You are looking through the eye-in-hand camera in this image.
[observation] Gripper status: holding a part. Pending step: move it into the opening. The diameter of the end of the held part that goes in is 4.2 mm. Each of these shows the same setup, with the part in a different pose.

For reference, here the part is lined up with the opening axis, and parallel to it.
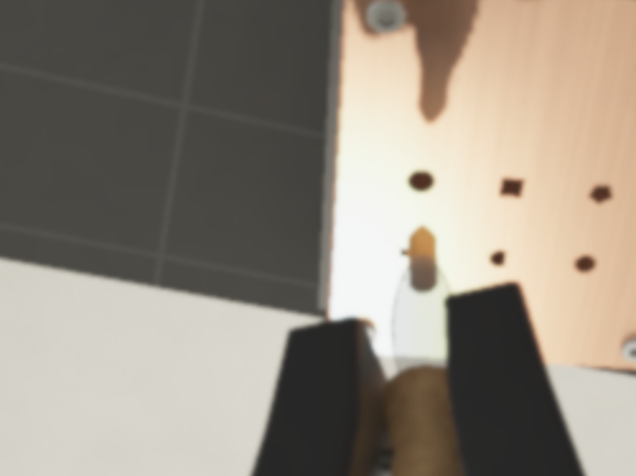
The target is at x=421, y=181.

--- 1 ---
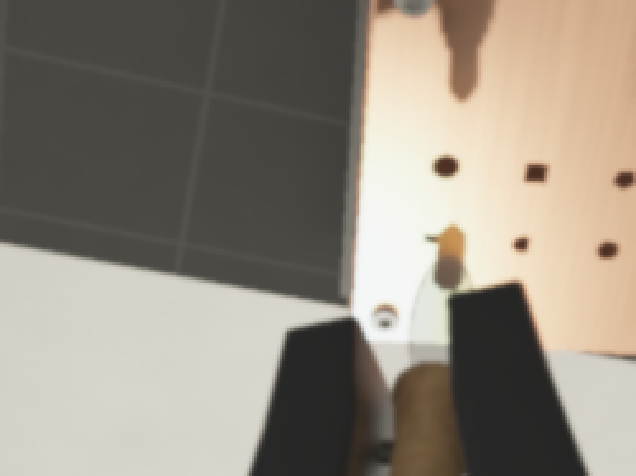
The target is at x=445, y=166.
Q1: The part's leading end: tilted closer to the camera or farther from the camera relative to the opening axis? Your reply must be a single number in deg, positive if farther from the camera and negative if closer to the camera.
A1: 0.5
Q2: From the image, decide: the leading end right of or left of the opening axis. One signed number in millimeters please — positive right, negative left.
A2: 0.6
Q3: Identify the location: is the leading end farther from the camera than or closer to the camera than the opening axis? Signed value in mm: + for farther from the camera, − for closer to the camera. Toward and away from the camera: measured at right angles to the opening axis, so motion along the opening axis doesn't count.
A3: 0.9

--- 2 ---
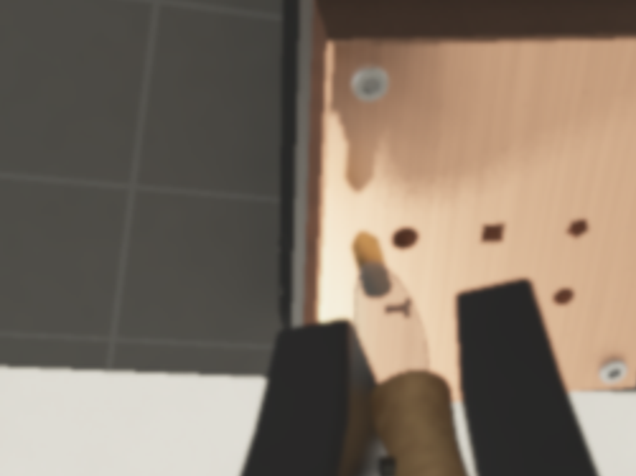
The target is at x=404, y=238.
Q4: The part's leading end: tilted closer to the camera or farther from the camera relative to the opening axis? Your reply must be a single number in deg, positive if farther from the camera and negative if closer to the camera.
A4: -0.7
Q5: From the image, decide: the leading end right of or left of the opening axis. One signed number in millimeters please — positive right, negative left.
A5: -5.6
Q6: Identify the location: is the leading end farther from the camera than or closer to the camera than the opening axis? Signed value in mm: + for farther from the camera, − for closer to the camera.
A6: -6.8

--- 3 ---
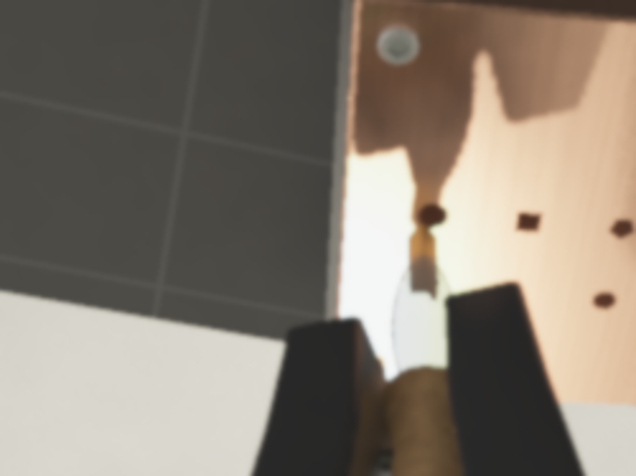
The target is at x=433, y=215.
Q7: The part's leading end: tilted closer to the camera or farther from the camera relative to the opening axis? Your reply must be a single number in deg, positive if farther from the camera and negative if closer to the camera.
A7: 0.0
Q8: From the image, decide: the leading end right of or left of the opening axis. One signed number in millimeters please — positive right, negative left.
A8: -1.6
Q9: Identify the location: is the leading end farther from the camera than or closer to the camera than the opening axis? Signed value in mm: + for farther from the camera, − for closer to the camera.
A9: 2.3

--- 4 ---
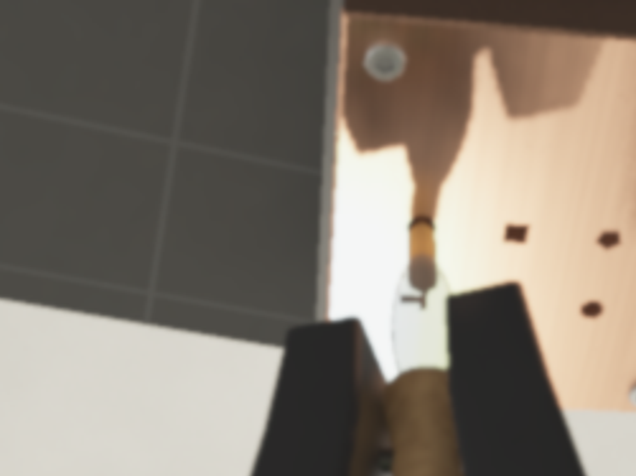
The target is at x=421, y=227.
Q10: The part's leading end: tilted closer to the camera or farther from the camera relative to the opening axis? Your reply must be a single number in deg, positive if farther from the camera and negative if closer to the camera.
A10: 0.0
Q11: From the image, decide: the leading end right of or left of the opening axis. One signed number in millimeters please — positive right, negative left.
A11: 0.0
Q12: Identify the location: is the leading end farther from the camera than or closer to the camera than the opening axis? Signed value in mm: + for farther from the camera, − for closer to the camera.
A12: 0.0

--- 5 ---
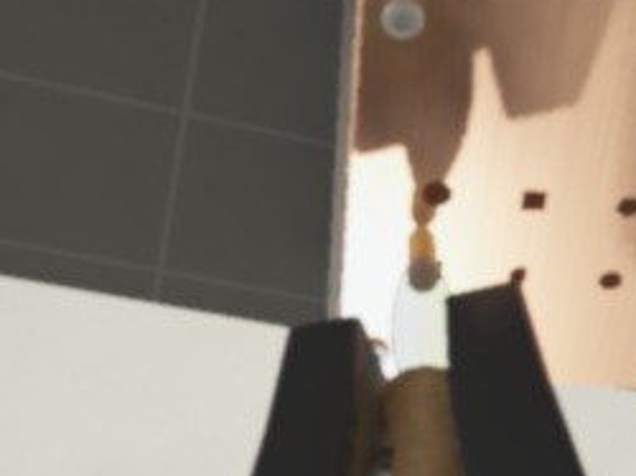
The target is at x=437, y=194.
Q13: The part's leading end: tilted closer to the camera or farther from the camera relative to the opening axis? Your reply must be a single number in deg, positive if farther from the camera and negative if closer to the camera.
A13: 0.0
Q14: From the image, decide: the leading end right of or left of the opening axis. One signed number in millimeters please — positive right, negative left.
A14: -2.4
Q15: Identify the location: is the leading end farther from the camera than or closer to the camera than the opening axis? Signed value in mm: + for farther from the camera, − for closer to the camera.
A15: 5.7

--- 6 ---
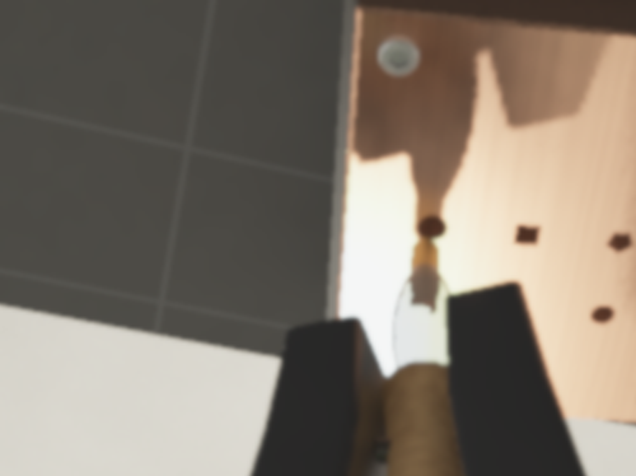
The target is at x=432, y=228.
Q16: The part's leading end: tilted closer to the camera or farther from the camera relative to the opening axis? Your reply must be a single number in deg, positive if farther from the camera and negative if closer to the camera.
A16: 2.7
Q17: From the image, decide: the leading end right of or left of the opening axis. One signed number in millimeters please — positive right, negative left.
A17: -1.1
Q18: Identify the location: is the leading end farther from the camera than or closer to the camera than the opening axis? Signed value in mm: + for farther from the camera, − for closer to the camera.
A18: 2.4

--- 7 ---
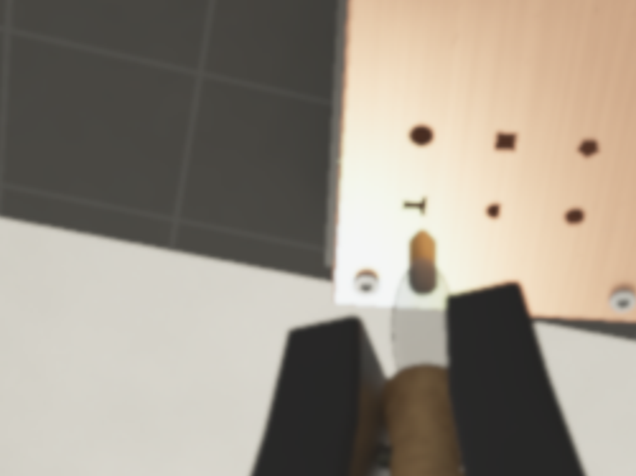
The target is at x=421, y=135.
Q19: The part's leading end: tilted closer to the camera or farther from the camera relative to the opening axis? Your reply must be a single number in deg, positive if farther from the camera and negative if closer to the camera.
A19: 0.1
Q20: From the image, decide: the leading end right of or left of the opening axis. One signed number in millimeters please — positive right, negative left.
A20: -0.3
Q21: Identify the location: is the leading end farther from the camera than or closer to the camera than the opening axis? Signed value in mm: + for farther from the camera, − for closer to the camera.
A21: -2.6
